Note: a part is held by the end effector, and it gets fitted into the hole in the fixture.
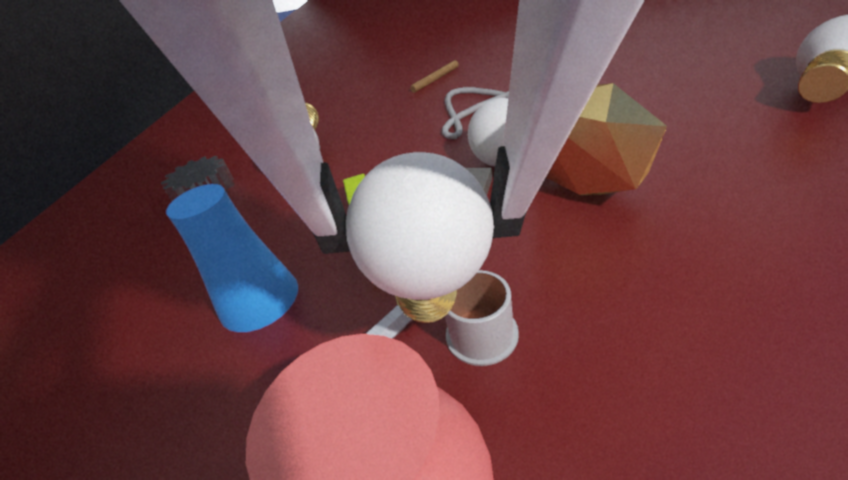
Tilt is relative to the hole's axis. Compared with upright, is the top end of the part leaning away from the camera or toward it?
toward

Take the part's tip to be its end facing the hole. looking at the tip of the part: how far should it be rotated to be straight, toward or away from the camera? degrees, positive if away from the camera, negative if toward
-19.7°

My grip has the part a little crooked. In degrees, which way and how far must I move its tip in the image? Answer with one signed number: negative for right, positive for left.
-5.5°

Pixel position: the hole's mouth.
(475, 294)

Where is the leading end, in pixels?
(426, 295)

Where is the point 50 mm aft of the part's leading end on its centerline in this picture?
(420, 234)

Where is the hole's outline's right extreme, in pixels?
(505, 288)

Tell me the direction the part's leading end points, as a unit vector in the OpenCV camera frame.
[0.04, 0.51, 0.86]

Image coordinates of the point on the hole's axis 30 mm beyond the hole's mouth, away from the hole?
(467, 243)

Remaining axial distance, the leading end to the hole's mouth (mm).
5.7 mm

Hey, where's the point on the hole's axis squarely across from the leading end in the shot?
(473, 285)

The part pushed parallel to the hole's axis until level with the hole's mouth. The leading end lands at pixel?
(428, 304)
